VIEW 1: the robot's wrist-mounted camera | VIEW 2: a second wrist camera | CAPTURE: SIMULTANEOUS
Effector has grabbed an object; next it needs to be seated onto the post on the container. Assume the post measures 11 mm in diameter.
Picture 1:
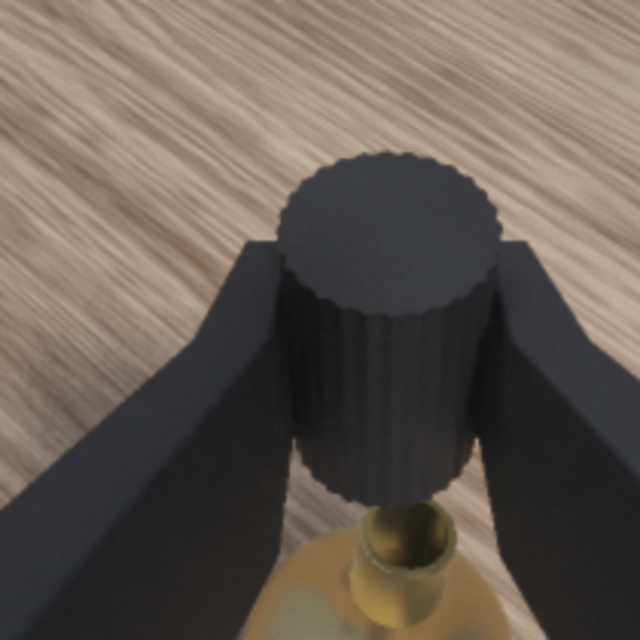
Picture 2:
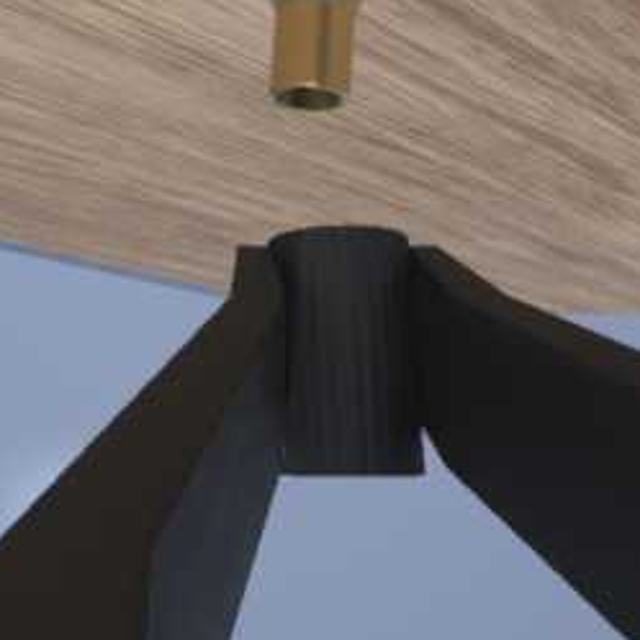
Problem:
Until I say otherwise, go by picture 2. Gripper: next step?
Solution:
Swing the object's back end 6° left, pivoting on its leading end. Move the object 4.7 mm left and 0.9 mm to the near side. Then slide it straight on.
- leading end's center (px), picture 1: [385, 427]
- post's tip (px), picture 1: [408, 532]
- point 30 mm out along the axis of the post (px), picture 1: [449, 365]
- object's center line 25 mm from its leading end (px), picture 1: [388, 261]
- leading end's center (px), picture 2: [336, 241]
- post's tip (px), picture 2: [309, 99]
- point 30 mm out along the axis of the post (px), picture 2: [294, 321]
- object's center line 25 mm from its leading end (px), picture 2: [346, 441]
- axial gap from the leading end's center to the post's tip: 19.1 mm
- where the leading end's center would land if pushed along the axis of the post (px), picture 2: [344, 103]
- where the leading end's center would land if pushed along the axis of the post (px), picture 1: [365, 528]
